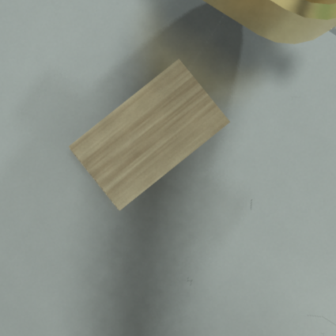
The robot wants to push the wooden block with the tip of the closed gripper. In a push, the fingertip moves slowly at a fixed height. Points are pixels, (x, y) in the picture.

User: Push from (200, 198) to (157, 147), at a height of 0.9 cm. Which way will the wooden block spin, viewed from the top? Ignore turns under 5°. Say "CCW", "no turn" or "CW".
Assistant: no turn
